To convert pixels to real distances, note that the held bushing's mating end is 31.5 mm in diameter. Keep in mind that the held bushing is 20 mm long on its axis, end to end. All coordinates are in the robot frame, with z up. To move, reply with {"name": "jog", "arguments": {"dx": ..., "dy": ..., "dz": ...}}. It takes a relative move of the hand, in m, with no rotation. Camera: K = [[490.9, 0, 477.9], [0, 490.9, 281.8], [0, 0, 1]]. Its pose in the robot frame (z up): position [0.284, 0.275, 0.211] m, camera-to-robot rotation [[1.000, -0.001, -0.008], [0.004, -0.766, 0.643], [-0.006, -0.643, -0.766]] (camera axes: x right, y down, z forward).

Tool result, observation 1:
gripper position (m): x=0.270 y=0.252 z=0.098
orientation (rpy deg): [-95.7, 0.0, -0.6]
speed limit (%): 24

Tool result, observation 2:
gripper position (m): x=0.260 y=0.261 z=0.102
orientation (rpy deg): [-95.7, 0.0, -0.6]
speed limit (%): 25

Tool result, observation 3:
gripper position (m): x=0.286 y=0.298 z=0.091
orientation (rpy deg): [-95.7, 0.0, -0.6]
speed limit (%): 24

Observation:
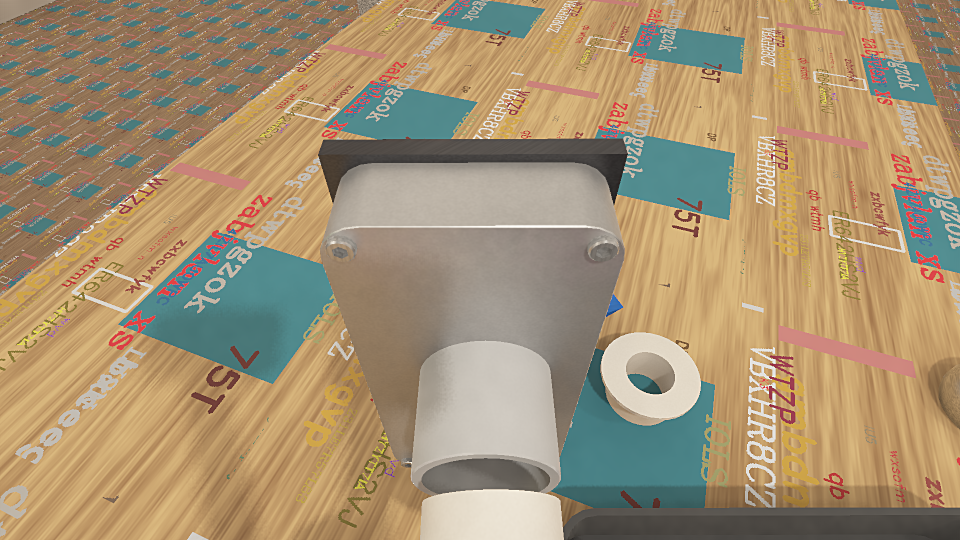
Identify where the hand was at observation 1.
x=0.270 y=0.252 z=0.098
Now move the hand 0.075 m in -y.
{"name": "jog", "arguments": {"dx": 0.000, "dy": -0.075, "dz": 0.000}}
